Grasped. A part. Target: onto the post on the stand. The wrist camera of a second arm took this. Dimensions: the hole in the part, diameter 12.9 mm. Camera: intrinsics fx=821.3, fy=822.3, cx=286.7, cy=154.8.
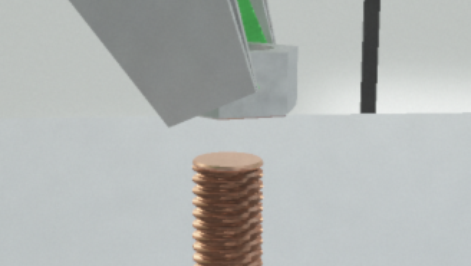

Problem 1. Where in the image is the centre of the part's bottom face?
(234, 109)
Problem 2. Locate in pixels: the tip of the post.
(227, 158)
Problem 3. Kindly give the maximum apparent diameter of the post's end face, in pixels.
70 px
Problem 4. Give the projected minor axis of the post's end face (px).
16 px
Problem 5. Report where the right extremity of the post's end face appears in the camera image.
(263, 158)
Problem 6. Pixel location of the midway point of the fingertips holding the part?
(230, 96)
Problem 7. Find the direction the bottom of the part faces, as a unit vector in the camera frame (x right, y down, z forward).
[-0.02, 0.98, 0.22]
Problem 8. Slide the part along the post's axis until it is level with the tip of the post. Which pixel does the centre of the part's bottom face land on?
(234, 153)
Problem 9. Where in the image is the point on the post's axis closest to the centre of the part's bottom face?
(227, 113)
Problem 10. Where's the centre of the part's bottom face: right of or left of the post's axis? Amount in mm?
right, 1.1 mm
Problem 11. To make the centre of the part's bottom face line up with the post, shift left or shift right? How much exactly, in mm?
left, 1.1 mm
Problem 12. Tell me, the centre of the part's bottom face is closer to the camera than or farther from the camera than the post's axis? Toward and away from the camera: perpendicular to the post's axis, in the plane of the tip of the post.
farther
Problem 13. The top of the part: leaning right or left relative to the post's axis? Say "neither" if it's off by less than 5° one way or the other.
neither
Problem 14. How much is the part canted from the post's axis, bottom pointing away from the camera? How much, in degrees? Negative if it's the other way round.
0
